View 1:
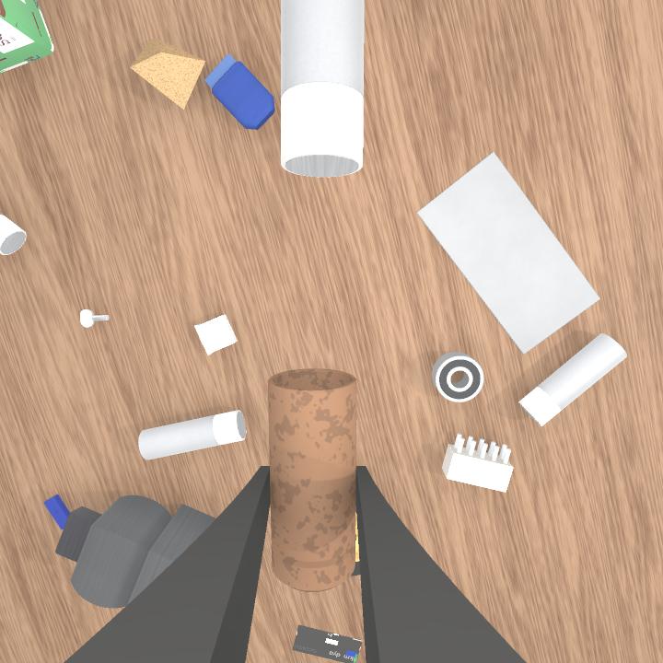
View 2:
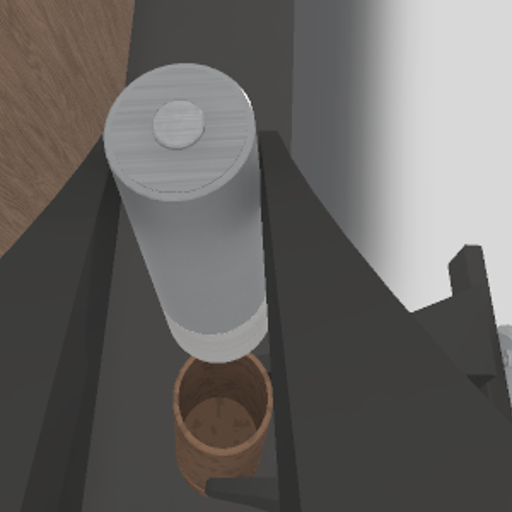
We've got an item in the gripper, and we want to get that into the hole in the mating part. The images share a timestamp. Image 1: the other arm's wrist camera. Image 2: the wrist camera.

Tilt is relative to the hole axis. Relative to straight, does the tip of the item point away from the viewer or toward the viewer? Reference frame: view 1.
toward

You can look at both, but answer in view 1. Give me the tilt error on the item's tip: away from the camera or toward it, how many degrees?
Toward the camera, 6°

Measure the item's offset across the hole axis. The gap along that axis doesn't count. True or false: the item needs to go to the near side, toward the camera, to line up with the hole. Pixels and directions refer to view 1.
True

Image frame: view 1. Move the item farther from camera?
No

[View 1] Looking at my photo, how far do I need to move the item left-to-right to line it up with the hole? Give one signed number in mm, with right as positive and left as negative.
-2.8 mm

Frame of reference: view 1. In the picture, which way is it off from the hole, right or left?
right

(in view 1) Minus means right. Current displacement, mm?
-2.8 mm
